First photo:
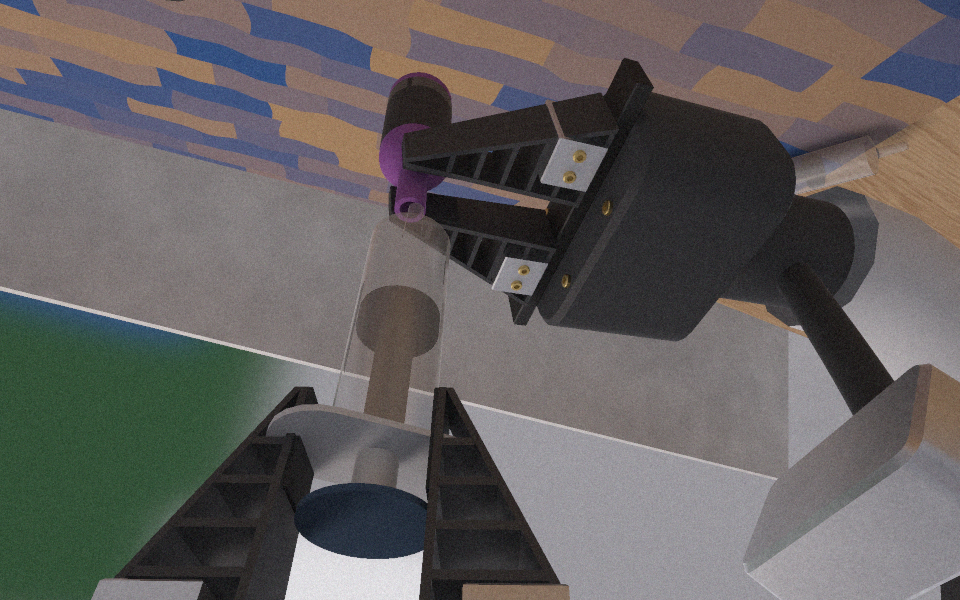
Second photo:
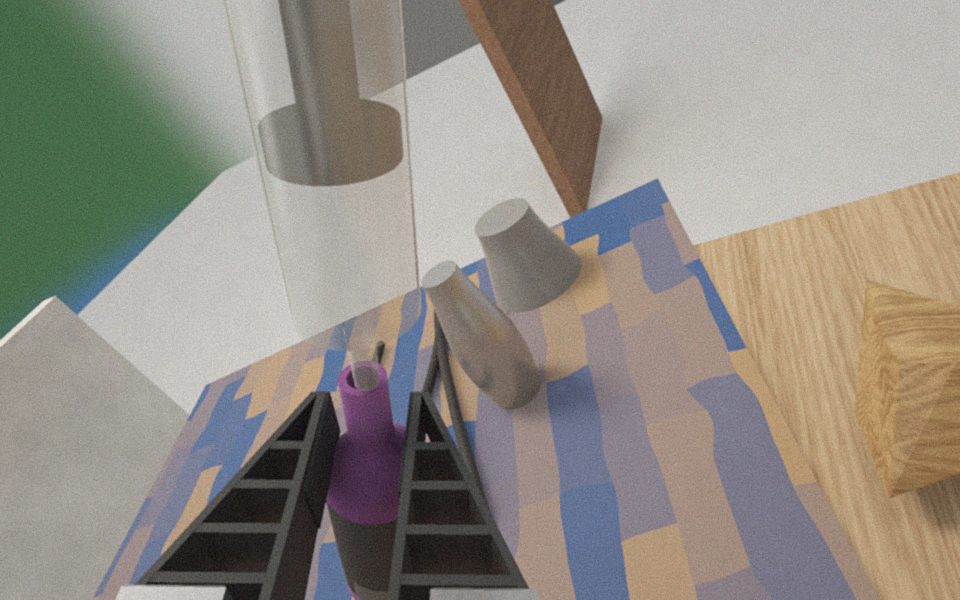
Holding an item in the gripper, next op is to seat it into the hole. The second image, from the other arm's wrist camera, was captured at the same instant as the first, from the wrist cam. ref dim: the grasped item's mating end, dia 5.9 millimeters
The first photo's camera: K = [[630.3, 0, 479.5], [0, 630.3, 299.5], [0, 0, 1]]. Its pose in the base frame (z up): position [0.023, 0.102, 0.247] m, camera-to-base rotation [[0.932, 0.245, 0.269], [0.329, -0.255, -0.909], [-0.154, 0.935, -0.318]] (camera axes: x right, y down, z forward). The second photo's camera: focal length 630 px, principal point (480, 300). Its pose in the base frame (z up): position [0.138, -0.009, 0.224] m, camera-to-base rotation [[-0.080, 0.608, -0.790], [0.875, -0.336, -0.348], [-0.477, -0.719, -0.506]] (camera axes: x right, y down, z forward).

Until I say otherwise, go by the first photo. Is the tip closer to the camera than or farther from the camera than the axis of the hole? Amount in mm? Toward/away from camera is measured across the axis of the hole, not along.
closer, 0.9 mm

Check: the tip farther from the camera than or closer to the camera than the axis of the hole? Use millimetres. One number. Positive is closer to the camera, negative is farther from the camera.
+0.9

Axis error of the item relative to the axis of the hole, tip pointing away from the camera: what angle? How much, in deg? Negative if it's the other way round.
0

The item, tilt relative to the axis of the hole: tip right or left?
right

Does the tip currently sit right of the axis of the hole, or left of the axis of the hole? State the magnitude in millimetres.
right, 1.9 mm

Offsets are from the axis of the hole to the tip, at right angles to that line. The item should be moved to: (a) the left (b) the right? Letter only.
a
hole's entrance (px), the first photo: (410, 210)
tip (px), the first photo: (416, 208)
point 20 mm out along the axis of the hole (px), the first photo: (406, 250)
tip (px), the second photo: (367, 382)
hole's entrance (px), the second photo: (362, 377)
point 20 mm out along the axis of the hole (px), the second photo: (350, 298)
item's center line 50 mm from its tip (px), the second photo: (333, 141)
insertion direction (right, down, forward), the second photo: [0.00, 0.79, 0.61]
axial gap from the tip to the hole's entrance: 0.2 mm
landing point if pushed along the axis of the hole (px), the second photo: (367, 383)
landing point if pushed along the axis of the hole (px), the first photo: (416, 208)

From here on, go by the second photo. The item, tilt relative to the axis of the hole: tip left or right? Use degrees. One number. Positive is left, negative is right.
+1
